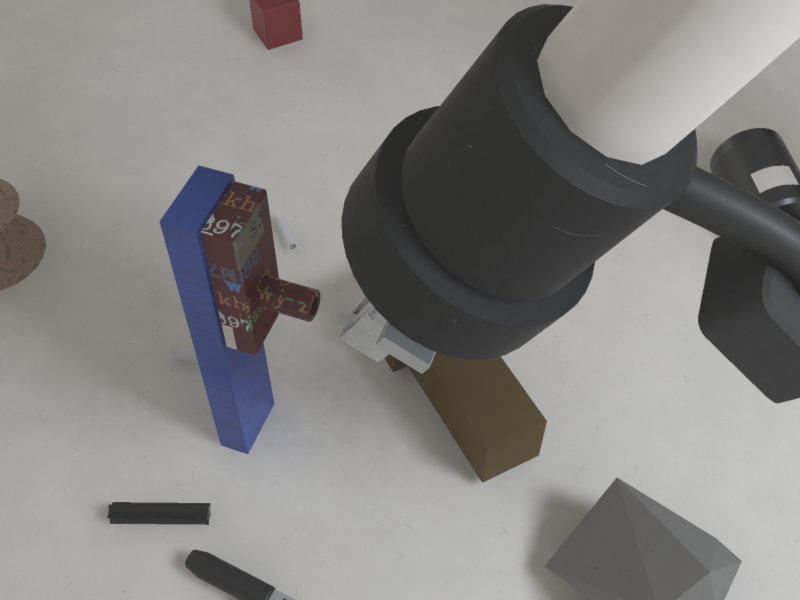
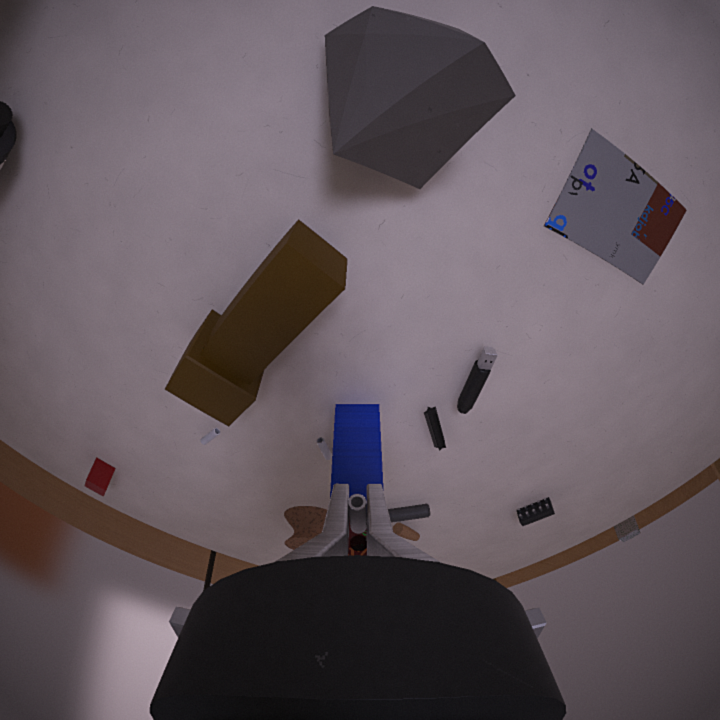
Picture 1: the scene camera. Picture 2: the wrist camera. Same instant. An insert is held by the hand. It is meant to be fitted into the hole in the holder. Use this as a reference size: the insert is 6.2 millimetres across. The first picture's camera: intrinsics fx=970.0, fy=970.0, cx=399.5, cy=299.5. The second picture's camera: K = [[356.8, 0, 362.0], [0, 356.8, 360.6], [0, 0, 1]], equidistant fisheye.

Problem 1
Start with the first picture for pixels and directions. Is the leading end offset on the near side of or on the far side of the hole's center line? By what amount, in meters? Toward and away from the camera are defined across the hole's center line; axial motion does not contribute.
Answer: Far side, 0.003 m
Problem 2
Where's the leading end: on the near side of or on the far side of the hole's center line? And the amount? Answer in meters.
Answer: Far side, 0.003 m
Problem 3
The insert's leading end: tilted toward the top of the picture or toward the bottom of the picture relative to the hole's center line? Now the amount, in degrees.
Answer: Down, 2°
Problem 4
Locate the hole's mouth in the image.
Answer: [314, 306]
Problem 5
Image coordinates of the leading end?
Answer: [339, 318]
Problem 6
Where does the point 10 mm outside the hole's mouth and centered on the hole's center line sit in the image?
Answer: [339, 313]
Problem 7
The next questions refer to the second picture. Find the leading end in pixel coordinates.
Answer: [358, 526]
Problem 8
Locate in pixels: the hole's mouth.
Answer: [358, 543]
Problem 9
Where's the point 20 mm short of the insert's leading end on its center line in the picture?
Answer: [357, 504]
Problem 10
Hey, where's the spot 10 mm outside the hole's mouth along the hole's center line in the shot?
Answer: [358, 534]
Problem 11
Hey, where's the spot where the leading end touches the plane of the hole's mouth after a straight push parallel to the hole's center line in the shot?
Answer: [358, 535]
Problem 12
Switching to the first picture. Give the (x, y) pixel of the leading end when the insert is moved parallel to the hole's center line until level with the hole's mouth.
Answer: [315, 311]
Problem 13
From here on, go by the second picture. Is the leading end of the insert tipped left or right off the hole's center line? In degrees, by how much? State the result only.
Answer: Right, 1°
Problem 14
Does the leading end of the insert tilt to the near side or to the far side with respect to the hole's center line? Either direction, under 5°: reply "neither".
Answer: neither
